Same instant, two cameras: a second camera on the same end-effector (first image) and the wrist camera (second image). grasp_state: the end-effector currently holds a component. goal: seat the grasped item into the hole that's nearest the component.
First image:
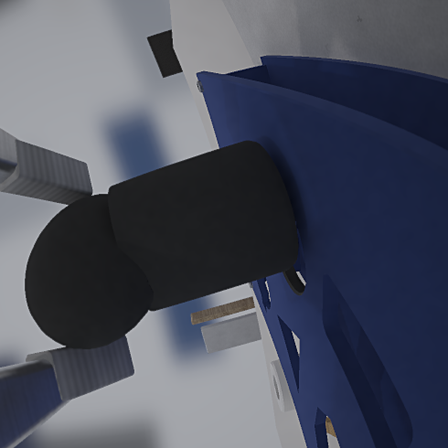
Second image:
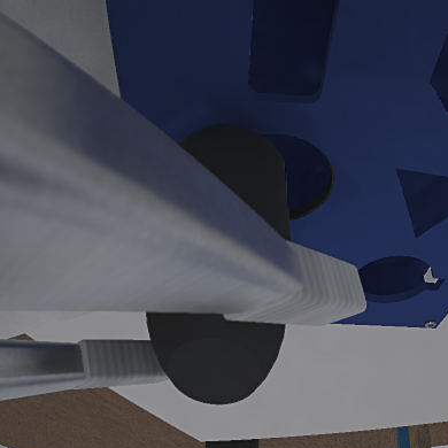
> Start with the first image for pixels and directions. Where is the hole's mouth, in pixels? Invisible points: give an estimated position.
[281, 234]

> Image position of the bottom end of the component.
[272, 203]

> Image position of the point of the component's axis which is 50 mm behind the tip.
[66, 270]

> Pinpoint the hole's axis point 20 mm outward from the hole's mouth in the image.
[207, 256]

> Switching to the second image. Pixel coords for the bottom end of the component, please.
[226, 171]

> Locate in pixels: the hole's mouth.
[274, 182]

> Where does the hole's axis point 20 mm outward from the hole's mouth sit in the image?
[274, 238]

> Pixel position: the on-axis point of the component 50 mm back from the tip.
[215, 351]

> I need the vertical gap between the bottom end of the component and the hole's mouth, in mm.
2.7 mm

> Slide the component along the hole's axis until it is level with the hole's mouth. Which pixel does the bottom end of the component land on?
[227, 164]

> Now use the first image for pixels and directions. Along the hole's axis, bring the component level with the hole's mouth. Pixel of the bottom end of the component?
[283, 200]

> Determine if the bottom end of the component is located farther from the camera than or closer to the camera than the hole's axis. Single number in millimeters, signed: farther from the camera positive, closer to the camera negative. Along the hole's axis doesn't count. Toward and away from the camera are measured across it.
-11.3

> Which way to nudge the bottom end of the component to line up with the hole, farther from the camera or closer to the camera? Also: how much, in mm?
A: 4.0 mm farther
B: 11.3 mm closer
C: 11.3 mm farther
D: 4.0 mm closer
C

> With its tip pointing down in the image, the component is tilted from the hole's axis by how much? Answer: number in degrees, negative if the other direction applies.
-1

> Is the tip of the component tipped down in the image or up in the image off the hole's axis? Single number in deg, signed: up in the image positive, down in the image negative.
1

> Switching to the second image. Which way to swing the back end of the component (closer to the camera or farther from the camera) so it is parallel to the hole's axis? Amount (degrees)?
farther, 1 degree
